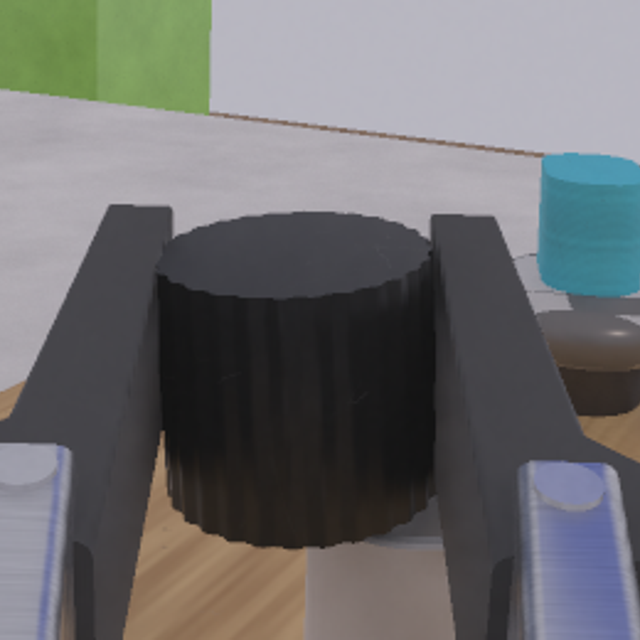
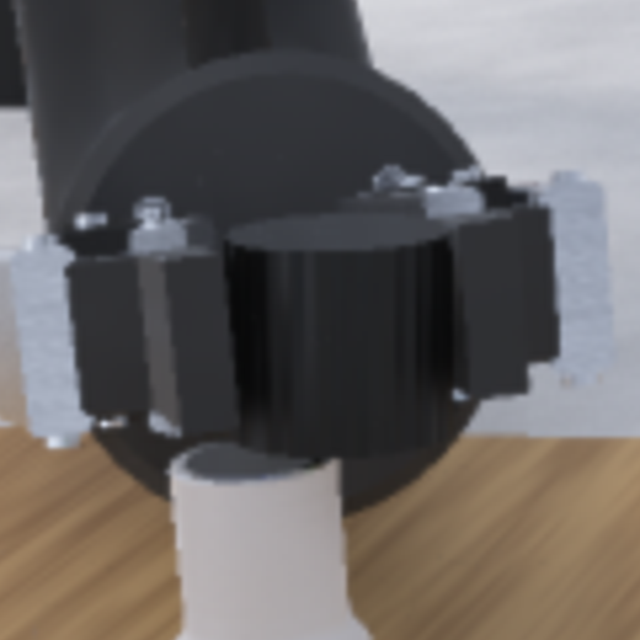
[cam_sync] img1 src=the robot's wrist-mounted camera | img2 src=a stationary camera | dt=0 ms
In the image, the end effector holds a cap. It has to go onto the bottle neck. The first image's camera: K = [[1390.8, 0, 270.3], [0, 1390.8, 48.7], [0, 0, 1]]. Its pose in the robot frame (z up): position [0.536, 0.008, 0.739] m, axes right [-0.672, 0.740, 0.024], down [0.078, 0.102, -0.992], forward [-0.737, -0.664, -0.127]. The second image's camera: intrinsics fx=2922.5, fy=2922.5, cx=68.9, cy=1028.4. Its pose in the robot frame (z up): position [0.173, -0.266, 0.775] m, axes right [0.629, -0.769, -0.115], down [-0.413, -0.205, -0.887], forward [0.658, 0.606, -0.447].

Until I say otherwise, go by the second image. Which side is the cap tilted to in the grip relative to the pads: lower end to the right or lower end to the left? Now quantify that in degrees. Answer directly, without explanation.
Left, 4 degrees
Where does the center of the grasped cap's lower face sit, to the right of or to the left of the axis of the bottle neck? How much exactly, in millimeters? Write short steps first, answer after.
Lower end at (339, 432), bottle neck at (252, 457)
Gap along the axis ≈ 1.6 mm
Pushed straight on, it lands at (340, 446)
Its miss has a component of 88.8 px to the right
Scale that way ≈ 8.76 px/mm
Offset = 88.8 / 8.76 = 10.1 mm
Final answer: Right, 10.1 mm
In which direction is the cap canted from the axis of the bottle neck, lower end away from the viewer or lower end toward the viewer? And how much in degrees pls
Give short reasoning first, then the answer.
If it were straight, the cap would be seen about 74° from end-on
It's seen about 77° from end-on
Its tail end leans 77 - 74 = 3° away from the viewer, so its lower end points toward the viewer
Final answer: Toward, 3 degrees
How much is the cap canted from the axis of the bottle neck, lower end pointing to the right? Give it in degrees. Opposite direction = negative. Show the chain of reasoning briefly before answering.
Lower end at (339, 432)
20 mm back along its center line: (338, 254)
If it were straight, that would be at (326, 256)
The difference has a component of 12.2 px to the right
At about 9.03 px/mm, that's 12.2 / 9.03 = 1.4 mm
Its tail end leans asin(1.4 / 20) = 4° that way, so its lower end points to the left
Final answer: -4
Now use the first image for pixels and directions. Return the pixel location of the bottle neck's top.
(409, 497)
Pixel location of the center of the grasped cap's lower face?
(302, 479)
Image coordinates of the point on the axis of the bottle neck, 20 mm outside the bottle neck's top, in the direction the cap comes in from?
(417, 292)
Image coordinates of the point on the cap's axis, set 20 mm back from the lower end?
(293, 276)
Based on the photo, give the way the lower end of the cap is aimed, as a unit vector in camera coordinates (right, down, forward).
[0.05, 0.99, 0.17]
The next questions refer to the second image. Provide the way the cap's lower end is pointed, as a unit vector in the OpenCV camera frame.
[0.05, 0.91, 0.41]
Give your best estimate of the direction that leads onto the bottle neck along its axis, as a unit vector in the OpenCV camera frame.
[0.11, 0.89, 0.45]
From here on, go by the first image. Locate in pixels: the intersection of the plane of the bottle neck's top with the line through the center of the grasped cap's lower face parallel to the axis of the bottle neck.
(302, 494)
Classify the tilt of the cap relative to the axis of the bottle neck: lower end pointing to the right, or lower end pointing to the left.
Right
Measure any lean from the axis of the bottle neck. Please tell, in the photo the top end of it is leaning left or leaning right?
left
